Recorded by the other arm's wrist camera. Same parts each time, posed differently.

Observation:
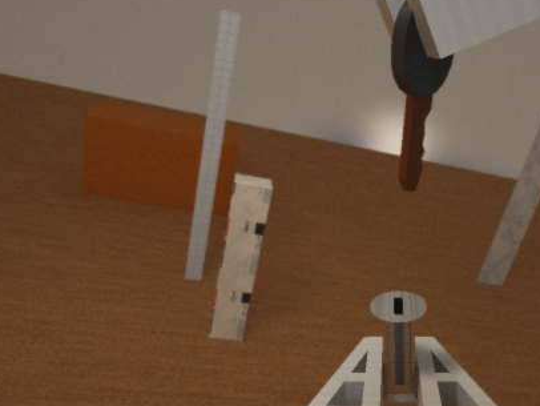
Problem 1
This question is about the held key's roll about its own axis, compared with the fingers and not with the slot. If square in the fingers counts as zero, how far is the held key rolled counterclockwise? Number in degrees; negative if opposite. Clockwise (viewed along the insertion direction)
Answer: 30
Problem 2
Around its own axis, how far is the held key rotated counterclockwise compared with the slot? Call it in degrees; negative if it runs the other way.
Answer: -35
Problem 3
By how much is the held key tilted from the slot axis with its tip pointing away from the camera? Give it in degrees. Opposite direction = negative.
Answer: -1
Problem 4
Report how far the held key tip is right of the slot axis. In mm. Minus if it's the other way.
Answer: 2.8
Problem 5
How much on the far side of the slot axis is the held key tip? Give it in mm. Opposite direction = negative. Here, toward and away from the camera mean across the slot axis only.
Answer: 2.8

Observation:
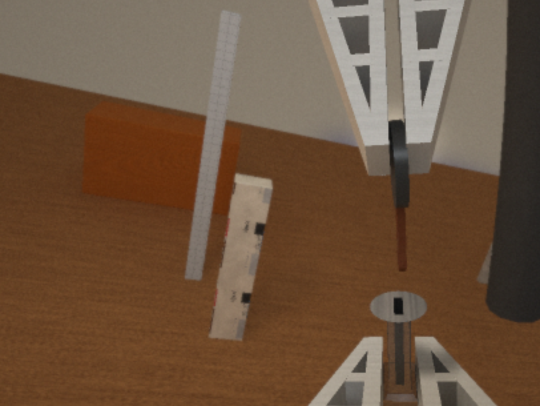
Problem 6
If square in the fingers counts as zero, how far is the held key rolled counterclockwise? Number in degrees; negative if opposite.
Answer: 4
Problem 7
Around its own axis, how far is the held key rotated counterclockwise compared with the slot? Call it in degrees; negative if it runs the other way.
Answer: 4
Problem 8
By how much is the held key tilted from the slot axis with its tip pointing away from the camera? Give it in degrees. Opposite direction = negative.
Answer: 10
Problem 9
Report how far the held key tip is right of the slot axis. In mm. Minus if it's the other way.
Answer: 1.0
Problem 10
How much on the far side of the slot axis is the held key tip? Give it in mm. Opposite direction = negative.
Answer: 12.6

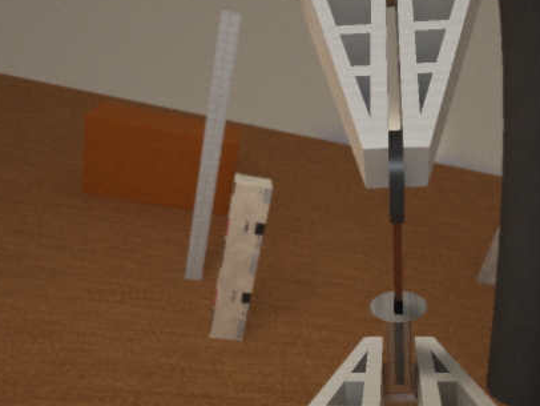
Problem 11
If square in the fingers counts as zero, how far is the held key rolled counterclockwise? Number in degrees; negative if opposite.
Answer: 0
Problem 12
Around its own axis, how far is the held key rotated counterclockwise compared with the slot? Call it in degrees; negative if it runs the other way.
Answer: 0
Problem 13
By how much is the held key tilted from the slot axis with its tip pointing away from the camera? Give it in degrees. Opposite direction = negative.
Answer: 0
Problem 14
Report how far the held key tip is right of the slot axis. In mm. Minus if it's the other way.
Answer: 0.0
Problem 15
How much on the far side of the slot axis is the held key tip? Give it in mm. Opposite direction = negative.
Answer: 0.0

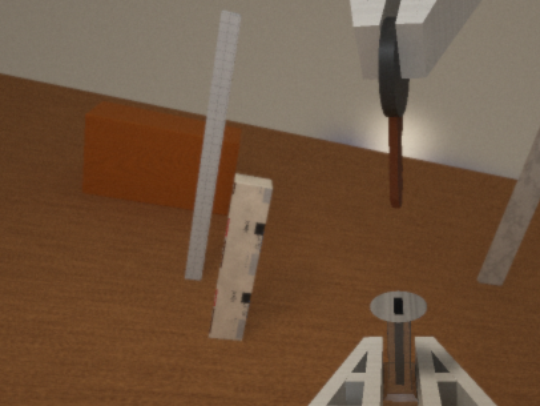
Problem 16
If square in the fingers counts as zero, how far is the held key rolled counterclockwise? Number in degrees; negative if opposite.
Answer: 0
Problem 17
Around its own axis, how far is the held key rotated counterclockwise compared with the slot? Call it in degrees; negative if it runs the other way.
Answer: -11
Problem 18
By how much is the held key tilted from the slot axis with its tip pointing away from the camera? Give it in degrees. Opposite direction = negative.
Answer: 0
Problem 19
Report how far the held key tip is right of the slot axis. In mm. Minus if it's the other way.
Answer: 0.1
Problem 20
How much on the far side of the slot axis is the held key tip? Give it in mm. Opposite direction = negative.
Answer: 4.2
